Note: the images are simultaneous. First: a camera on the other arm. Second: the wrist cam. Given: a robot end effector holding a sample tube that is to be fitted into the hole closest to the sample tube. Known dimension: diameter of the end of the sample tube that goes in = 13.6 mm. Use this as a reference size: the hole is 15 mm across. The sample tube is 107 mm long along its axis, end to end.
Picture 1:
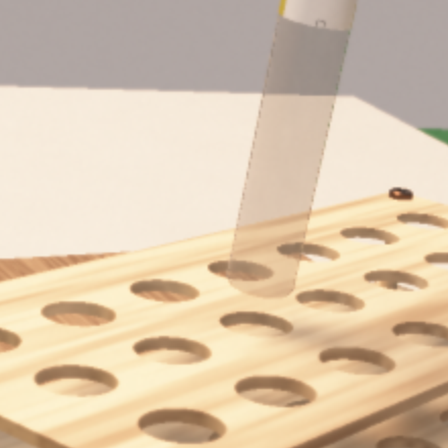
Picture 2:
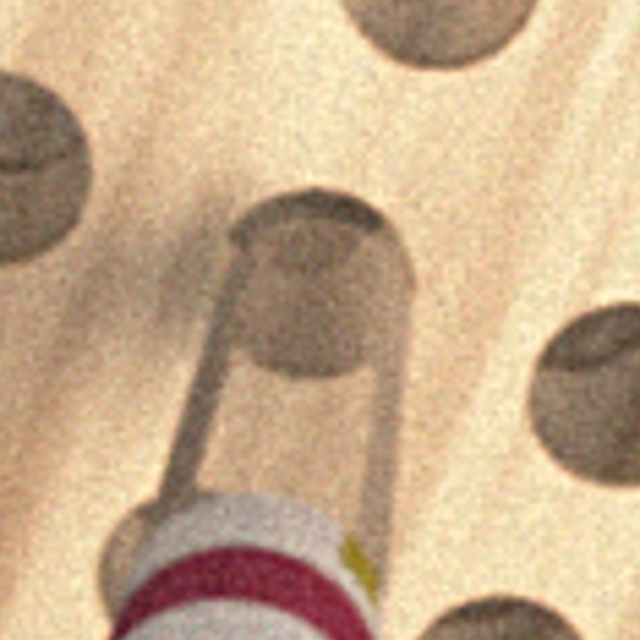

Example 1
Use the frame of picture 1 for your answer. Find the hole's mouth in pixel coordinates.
[256, 323]

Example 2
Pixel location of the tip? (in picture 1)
[259, 286]

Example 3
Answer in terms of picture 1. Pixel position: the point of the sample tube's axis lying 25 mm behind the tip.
[284, 165]

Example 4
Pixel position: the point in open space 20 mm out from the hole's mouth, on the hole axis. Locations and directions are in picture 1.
[266, 227]

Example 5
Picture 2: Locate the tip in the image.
[316, 307]

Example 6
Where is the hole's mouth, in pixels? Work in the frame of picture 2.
[313, 284]

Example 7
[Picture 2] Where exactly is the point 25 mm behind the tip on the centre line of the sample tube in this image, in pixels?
[291, 429]

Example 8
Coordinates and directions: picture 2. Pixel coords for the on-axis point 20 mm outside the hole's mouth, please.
[326, 376]

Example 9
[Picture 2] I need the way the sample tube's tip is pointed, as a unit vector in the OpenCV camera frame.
[0.07, -0.28, 0.96]

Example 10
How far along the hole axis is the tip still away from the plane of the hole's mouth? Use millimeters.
8.3 mm

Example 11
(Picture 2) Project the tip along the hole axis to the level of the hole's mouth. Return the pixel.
[311, 271]

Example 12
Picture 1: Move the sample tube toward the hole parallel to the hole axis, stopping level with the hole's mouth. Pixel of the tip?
[255, 325]

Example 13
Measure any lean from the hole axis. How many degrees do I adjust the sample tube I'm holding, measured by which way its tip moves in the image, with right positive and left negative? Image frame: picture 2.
-6°

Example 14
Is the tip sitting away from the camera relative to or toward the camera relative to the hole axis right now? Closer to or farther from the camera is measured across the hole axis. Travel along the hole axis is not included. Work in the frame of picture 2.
toward

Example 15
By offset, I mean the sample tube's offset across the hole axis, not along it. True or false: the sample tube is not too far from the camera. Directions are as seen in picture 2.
True

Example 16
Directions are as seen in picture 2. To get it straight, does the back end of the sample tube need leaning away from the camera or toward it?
Away from the camera

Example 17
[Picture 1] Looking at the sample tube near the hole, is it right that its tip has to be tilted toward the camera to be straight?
Yes
